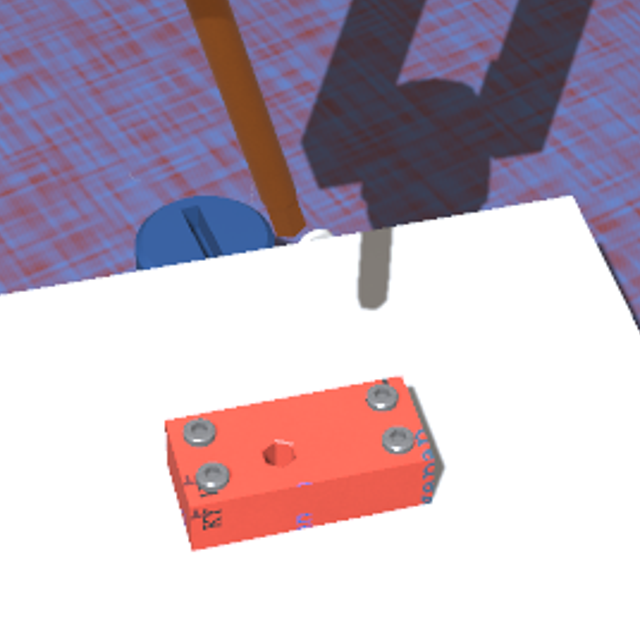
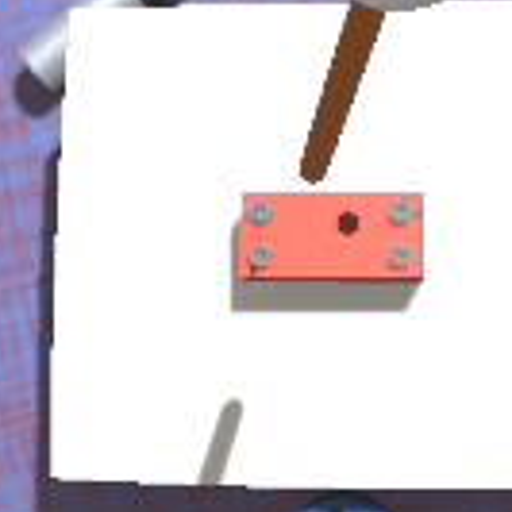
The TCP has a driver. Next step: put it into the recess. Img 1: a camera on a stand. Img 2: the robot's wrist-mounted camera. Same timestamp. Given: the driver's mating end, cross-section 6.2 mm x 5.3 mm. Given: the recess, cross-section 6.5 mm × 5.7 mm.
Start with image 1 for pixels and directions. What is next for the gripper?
Swing the driver's top 10.7° to the right and 15.8° away from the viewer, pivoting on its leading end. Shift the driver 2.2 mm to the left and 2.0 mm away from the viewer. Then slide it straight in.

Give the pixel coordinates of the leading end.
x=289, y=224

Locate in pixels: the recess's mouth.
x=279, y=453

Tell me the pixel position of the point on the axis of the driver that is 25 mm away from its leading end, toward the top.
x=260, y=145

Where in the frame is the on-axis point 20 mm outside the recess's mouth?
x=278, y=379

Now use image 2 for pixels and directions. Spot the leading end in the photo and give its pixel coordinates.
x=312, y=171

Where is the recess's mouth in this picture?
x=347, y=224

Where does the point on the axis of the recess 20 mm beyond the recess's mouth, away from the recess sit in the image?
x=339, y=212

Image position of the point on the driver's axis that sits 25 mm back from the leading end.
x=329, y=120

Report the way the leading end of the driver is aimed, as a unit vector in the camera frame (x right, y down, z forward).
[-0.24, 0.38, 0.89]

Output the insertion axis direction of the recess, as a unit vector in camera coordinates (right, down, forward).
[0.00, 0.17, 0.99]

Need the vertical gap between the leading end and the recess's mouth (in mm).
60.0

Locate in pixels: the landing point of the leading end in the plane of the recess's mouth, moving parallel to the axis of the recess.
x=341, y=214

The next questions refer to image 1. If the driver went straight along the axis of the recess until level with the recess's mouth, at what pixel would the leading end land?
x=291, y=461

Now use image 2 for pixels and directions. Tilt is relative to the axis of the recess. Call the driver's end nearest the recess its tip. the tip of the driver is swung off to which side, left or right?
left

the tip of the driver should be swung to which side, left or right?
right
